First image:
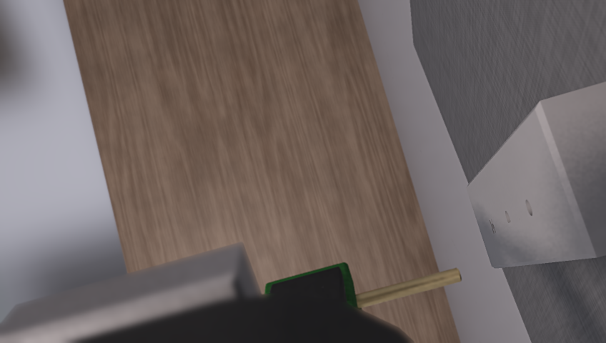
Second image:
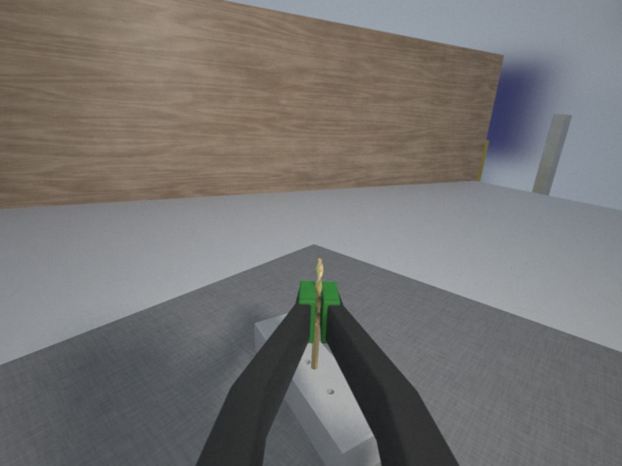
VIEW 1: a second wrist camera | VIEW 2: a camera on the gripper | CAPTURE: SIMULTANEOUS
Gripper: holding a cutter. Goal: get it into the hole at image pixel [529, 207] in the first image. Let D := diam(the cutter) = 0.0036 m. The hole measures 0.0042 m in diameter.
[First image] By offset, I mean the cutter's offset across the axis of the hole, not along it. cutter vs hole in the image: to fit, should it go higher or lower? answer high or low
high
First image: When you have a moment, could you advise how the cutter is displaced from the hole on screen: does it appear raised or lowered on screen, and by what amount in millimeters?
Lowered, 11.2 mm
